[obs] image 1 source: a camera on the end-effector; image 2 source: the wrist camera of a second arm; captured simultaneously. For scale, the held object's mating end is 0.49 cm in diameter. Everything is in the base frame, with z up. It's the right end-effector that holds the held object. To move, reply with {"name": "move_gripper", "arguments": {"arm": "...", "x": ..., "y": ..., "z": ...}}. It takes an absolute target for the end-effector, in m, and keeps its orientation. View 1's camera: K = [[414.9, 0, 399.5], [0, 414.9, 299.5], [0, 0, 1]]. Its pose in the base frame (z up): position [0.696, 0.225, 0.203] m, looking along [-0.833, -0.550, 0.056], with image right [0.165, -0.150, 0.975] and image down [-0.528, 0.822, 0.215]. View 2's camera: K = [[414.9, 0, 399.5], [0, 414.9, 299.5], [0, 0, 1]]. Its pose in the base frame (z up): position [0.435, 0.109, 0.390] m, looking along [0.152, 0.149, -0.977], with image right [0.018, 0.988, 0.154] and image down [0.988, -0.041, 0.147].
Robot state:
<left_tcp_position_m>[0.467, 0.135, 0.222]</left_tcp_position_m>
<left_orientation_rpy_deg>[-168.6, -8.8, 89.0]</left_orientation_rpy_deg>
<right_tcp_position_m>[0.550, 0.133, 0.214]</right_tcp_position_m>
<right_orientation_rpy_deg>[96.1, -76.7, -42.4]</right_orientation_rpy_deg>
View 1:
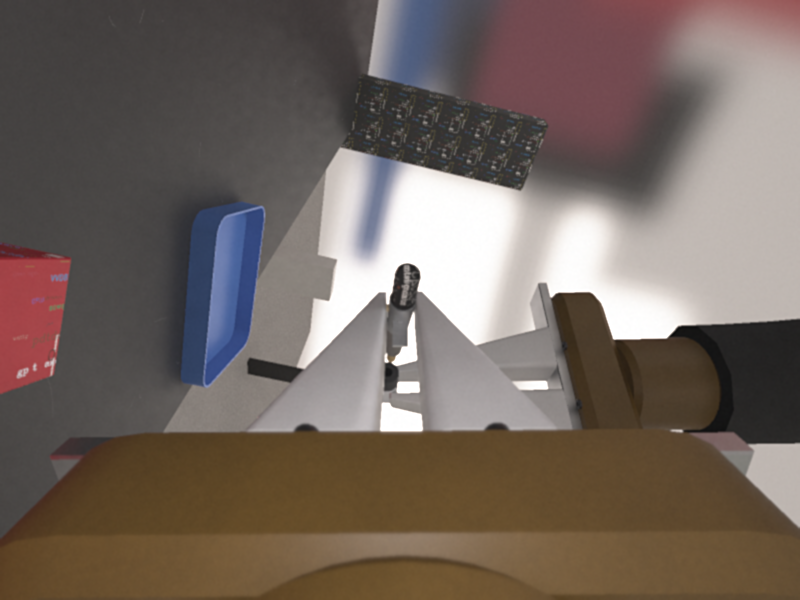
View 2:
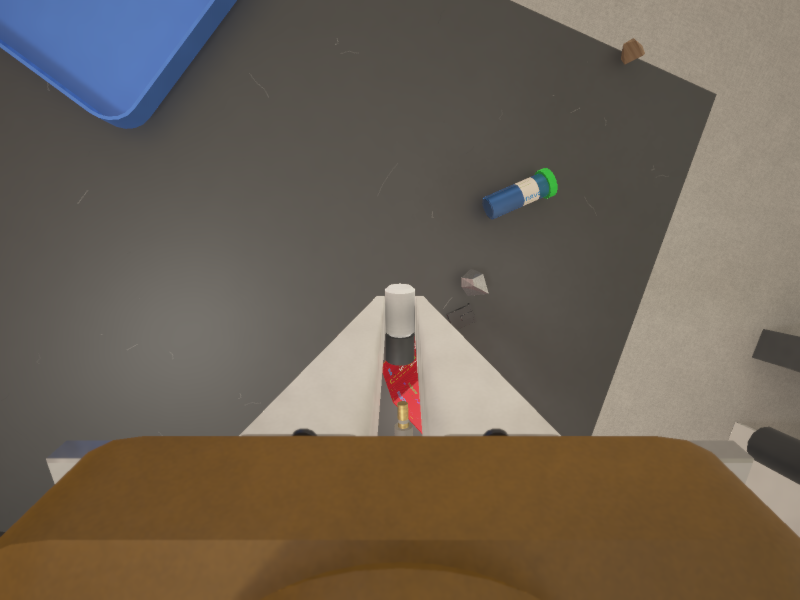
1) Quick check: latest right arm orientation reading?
[96.1, -76.7, -42.4]
